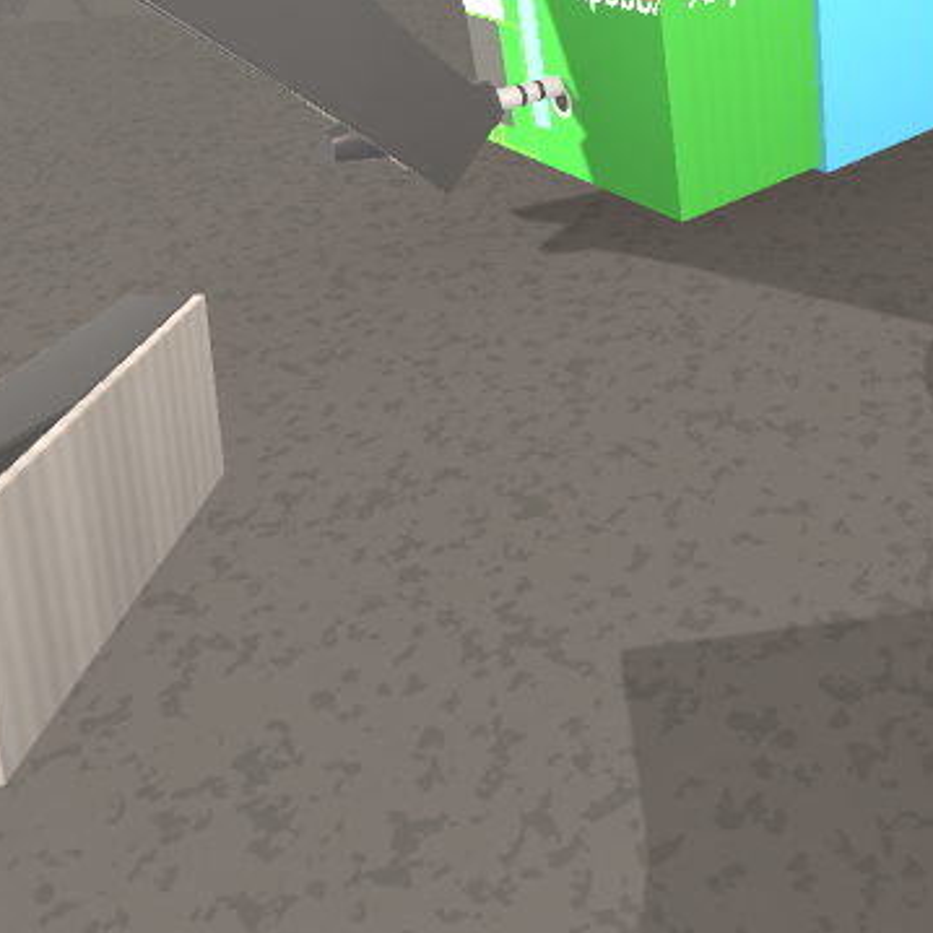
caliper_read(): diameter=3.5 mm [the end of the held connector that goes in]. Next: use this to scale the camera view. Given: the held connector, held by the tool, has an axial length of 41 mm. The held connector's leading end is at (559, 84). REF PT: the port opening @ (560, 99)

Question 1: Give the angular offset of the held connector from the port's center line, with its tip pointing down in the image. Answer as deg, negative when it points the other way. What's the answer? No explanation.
2
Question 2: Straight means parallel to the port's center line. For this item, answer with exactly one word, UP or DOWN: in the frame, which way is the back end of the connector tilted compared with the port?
UP
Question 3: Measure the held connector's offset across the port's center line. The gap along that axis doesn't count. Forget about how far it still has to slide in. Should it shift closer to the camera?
No
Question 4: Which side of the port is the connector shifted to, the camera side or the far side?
The camera side, 1.6 mm.
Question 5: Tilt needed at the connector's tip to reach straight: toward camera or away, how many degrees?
Toward, 5°
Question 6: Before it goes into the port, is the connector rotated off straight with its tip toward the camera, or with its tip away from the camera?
It's rotated with its tip away from the camera.
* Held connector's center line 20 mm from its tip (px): (455, 112)
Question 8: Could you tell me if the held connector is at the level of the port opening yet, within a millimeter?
Yes
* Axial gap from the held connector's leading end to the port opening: 0.3 mm
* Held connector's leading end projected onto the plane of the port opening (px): (561, 84)
